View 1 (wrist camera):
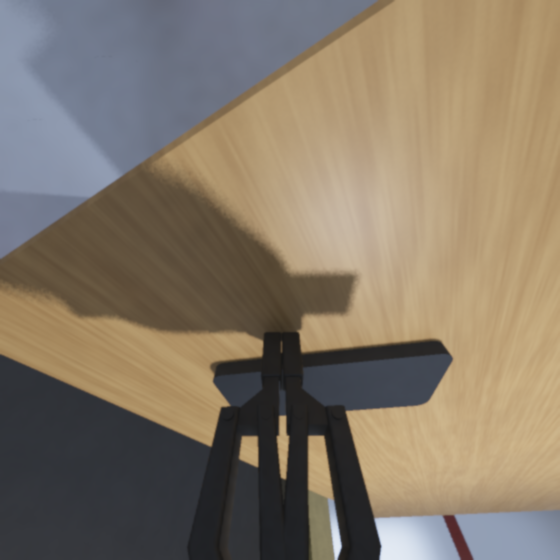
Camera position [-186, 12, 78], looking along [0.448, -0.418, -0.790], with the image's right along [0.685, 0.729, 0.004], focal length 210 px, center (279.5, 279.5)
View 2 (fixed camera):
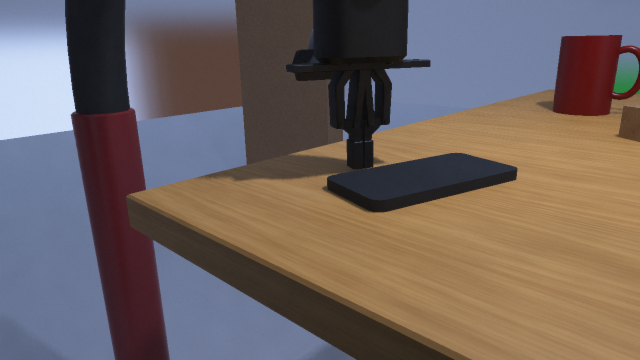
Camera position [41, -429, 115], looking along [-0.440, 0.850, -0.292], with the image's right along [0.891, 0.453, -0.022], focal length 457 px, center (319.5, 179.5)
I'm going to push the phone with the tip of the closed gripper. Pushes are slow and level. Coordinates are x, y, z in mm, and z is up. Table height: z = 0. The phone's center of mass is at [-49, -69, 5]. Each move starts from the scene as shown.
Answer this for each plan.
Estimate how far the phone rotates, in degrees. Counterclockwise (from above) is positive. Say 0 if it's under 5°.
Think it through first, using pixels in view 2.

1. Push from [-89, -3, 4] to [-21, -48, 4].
Center of mass: [423, 177]
Path: [400, 155] to [463, 175]
Looking along the push, its line passes 33 mm left of the center of mass.
Pushing on the left turns it clockwise.
Answer: -33

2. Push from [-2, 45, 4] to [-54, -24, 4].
Center of mass: [423, 177]
Path: [501, 152] to [430, 164]
Looking along the push, its line passes 32 mm right of the center of mass.
Pushing on the right turns it counterclockwise.
Answer: 12

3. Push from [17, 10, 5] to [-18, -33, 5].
Center of mass: [423, 177]
Path: [517, 162] to [470, 169]
Looking along the push, its line passes 1 mm left of the center of mass.
That leaves almost no lever to turn it.
Answer: 0

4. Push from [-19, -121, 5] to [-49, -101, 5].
Center of mass: [423, 177]
Path: [447, 202] to [412, 188]
Looking along the push, its line passes 26 mm left of the center of mass.
Pushing on the left turns it clockwise.
Answer: -16

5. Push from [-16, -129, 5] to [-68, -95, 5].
Center of mass: [423, 177]
Path: [448, 206] to [392, 183]
Looking along the push, its line passes 32 mm left of the center of mass.
Pushing on the left turns it clockwise.
Answer: -27

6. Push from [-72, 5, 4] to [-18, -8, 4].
Center of mass: [423, 177]
Path: [420, 155] to [474, 164]
Looking along the push, its line passes 67 mm left of the center of mass.
Pushing on the left turns it clockwise.
Answer: -22
